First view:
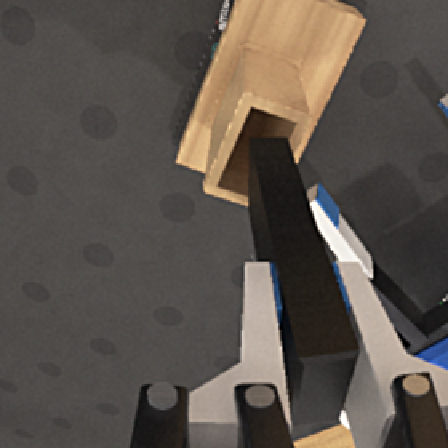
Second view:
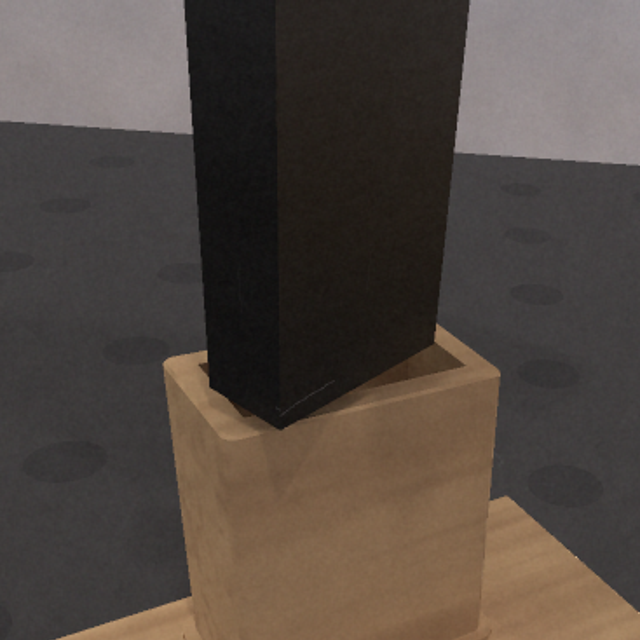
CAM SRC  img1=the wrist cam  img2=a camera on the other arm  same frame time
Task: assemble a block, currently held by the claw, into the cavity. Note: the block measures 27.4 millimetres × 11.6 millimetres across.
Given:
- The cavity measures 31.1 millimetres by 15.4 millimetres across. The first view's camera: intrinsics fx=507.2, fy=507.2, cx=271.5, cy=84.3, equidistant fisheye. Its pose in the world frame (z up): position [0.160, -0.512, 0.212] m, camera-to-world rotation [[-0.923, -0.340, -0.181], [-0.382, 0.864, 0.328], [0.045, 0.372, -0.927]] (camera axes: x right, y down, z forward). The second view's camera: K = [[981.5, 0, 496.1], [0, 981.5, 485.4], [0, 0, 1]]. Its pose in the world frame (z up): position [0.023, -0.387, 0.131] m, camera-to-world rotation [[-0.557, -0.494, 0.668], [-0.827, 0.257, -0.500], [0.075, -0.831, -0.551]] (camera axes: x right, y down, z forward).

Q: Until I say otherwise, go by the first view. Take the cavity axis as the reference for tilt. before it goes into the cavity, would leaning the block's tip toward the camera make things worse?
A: yes

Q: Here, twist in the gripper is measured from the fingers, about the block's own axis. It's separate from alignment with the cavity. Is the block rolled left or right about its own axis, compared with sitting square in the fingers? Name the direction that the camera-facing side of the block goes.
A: Left

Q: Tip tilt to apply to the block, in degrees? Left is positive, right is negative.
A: -6°

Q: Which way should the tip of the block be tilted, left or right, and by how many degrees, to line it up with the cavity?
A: Right, 6 degrees

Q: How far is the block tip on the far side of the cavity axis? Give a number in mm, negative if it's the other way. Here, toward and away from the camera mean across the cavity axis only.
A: 5

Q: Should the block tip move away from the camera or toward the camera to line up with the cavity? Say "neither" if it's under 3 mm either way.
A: Toward

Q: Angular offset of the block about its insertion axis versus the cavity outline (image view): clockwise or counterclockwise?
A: counterclockwise

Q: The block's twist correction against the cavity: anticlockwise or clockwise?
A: The twist correction is clockwise.
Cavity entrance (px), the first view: [255, 156]
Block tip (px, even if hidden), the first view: [266, 172]
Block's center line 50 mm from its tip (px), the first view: [295, 289]
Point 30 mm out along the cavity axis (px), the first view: [257, 211]
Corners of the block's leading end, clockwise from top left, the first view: [252, 139], [283, 137], [279, 203], [250, 204]
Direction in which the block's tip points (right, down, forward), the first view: [-0.15, -0.42, 0.90]
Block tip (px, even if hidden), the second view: [328, 371]
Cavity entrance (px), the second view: [334, 365]
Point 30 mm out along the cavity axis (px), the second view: [330, 128]
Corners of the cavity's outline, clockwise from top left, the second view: [197, 364], [409, 322], [466, 366], [243, 417]
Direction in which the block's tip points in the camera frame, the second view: [-0.13, 0.76, 0.63]
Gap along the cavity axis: 2 mm
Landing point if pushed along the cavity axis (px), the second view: [328, 386]
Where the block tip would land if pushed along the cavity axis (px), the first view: [266, 169]

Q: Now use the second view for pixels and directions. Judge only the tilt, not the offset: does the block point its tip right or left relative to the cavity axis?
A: Left

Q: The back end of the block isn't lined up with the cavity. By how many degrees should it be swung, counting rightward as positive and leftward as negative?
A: -2°
